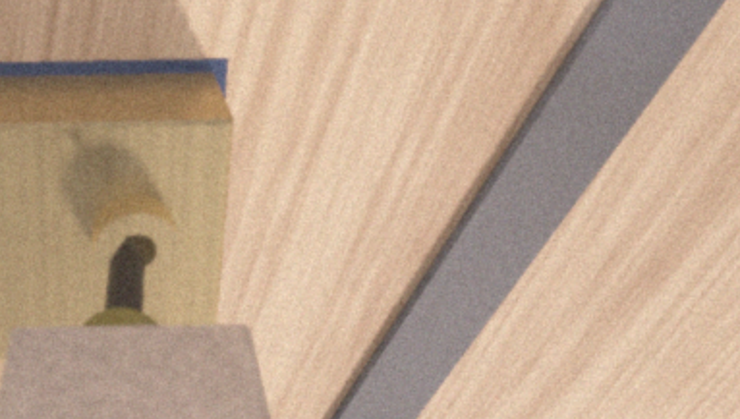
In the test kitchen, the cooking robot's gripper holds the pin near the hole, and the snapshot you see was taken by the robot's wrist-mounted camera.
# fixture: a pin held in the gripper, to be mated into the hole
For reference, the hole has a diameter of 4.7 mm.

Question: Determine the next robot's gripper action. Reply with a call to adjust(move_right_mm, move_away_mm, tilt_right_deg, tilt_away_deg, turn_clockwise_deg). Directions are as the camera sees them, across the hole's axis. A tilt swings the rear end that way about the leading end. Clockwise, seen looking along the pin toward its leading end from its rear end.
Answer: adjust(0.7, 3.0, 7, 0, 0)
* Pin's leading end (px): [128, 237]
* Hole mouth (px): [137, 251]
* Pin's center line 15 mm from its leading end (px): [123, 311]
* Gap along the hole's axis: 1.4 mm
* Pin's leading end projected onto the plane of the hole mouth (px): [127, 231]
